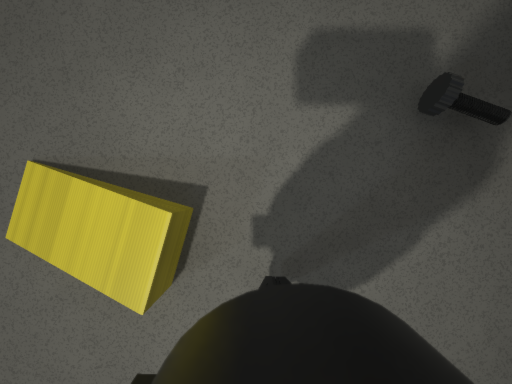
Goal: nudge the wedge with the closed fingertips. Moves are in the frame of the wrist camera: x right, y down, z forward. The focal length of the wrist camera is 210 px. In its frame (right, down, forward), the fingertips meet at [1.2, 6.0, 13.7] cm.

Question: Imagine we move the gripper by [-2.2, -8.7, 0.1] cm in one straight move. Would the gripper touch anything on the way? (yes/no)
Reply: no
